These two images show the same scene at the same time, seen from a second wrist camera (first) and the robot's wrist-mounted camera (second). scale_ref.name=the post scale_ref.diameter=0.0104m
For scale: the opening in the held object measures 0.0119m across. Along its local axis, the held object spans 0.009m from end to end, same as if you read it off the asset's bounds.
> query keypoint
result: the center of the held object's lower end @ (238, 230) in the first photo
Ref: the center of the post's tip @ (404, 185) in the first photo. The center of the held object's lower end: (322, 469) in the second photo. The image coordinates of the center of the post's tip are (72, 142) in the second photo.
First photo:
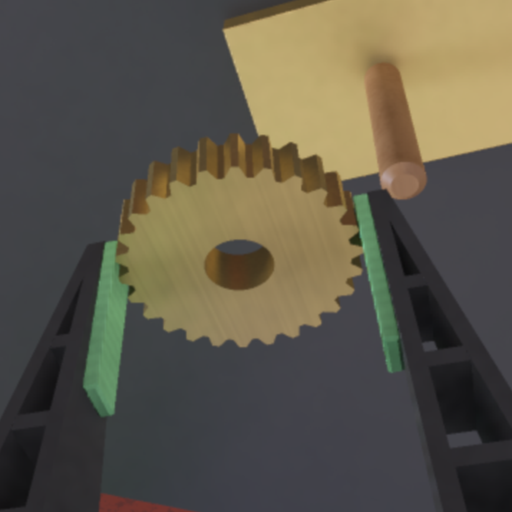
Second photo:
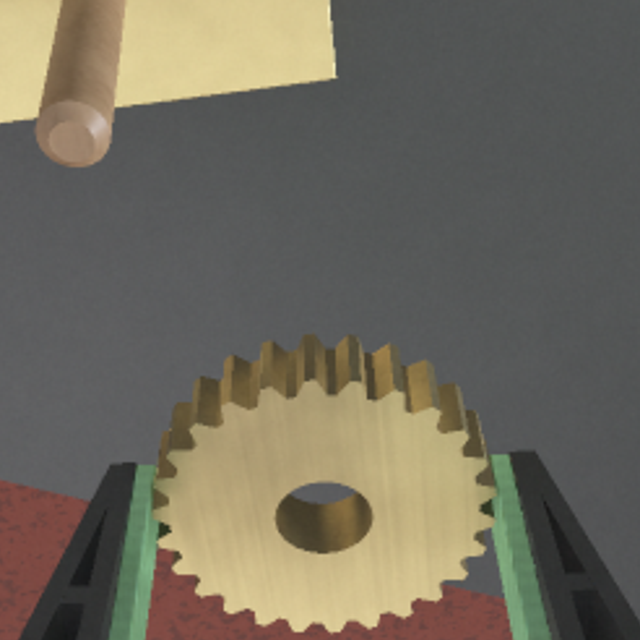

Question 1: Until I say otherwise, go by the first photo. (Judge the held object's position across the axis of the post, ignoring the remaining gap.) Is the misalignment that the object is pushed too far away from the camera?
No

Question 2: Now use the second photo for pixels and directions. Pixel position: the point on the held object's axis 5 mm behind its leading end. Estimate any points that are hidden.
(323, 496)

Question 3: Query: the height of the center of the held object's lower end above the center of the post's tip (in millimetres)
42

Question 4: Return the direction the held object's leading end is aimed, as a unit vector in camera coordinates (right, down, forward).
[0.00, -0.63, 0.78]

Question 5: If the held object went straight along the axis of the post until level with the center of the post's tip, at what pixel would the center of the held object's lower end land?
(301, 271)

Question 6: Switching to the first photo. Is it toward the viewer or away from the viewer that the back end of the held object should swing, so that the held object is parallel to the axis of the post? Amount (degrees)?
5° toward

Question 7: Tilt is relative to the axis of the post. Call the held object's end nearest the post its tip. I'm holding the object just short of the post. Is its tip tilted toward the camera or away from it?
Toward the camera.

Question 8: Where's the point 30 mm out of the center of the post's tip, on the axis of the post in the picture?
(422, 269)

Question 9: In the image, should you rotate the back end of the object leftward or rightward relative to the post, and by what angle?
Leftward, 4°

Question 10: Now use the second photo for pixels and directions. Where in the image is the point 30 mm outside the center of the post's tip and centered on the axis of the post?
(51, 273)

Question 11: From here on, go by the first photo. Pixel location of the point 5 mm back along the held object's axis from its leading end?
(238, 249)

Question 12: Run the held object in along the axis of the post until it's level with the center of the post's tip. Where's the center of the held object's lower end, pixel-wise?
(248, 116)

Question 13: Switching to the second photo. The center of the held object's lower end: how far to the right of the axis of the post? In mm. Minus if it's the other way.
34

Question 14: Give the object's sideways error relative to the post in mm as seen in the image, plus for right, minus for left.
+34 mm

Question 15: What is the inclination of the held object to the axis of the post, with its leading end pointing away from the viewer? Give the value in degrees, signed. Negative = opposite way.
5

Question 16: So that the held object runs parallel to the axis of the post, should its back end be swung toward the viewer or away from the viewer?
Away
